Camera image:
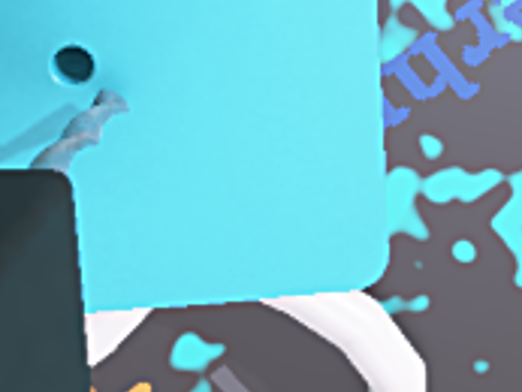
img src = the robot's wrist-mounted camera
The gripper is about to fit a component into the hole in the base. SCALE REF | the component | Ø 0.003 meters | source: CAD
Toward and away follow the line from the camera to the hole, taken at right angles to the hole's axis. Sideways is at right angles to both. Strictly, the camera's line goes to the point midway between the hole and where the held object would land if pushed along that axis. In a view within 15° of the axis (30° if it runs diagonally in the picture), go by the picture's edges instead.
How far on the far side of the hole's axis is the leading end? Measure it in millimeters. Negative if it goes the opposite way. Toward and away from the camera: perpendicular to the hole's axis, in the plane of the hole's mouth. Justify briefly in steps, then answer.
Leading end at (115, 100), hole at (72, 66)
Gap along the axis ≈ 1.9 mm
Pushed straight in, it lands at (117, 93)
Its miss has a component of 11.5 px away from the camera
Scale that way ≈ 10.91 px/mm
Offset = 11.5 / 10.91 = 1.1 mm
Answer: +1.1

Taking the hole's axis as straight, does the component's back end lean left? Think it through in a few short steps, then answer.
Leading end at (115, 100)
10 mm back along its center line: (74, 143)
If it were straight, that would be at (100, 143)
The difference has a component of 24.0 px left
At about 12.86 px/mm, that's 24.0 / 12.86 = 1.9 mm
Its back end leans asin(1.9 / 10) = 11° that way, so its leading end points right
Answer: yes

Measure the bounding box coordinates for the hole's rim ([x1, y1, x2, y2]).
[51, 47, 93, 85]

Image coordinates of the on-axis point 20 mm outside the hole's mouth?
(34, 153)
